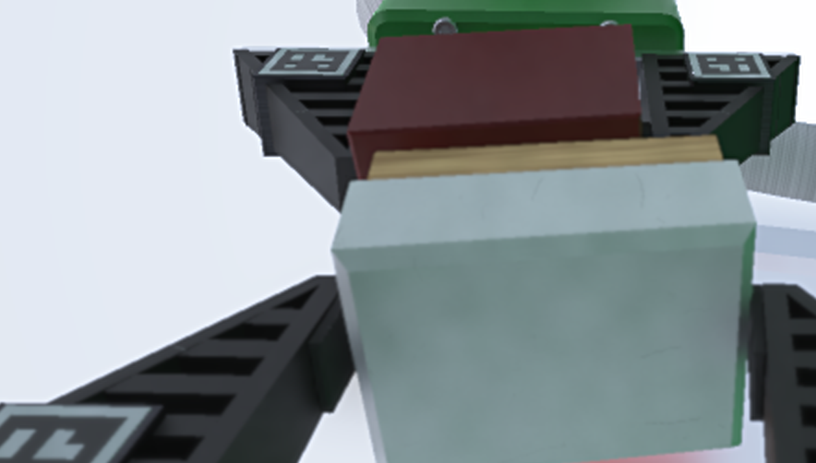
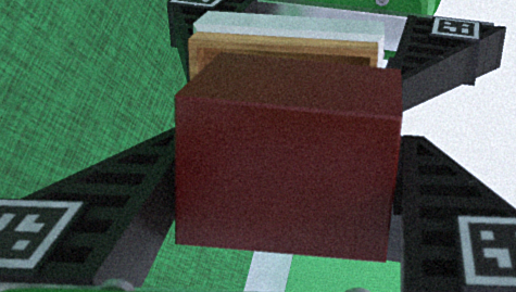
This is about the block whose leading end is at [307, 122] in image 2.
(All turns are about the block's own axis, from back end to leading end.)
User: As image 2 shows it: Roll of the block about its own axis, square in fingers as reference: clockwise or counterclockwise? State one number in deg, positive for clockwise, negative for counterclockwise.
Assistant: 4.0

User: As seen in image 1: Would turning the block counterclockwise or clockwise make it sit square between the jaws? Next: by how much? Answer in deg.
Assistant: 4.0° clockwise
